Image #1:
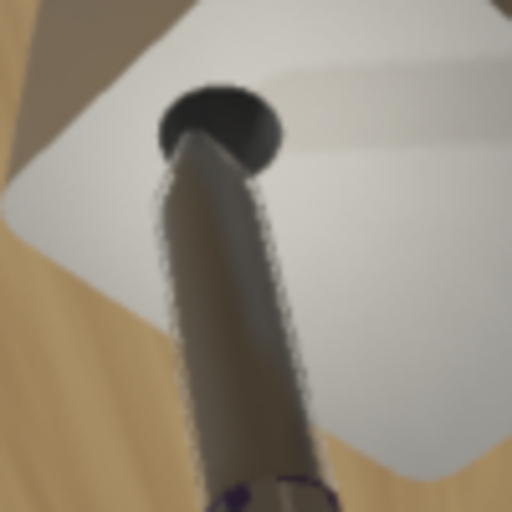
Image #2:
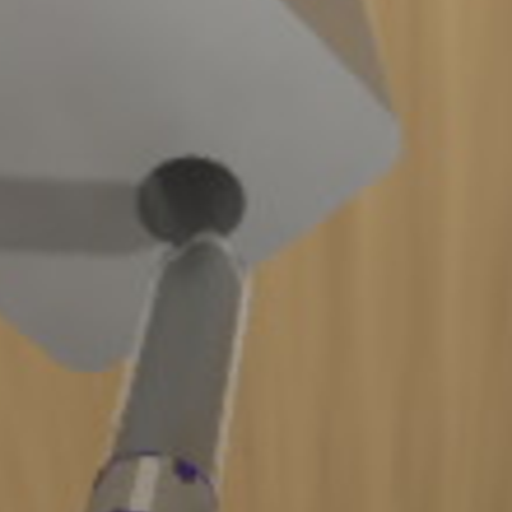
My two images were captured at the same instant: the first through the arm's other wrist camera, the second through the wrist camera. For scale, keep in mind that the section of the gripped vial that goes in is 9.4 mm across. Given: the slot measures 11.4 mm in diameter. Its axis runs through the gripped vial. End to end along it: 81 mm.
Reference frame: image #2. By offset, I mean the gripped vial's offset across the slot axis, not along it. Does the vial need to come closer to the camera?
Yes.
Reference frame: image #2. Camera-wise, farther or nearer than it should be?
Farther
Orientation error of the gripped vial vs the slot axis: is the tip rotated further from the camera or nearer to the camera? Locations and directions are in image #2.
further
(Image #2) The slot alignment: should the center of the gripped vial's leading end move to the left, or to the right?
left
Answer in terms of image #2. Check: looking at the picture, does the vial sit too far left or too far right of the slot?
Too far right
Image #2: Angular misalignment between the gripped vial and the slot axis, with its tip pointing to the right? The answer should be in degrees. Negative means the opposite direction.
+6
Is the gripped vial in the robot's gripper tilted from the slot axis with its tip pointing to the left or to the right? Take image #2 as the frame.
right
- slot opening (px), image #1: (220, 136)
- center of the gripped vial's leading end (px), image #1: (195, 139)
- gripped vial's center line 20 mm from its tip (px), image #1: (227, 304)
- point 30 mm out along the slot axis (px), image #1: (228, 374)
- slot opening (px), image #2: (190, 203)
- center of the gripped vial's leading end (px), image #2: (210, 239)
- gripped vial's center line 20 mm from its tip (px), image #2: (186, 350)
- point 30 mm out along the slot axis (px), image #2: (187, 396)
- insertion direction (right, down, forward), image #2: [0.07, -0.41, 0.91]
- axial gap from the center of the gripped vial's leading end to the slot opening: 3.3 mm
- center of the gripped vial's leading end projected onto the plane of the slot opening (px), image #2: (210, 221)
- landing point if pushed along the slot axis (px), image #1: (195, 118)
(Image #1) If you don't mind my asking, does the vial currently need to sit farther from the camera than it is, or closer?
farther
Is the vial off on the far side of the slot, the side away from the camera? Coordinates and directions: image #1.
No
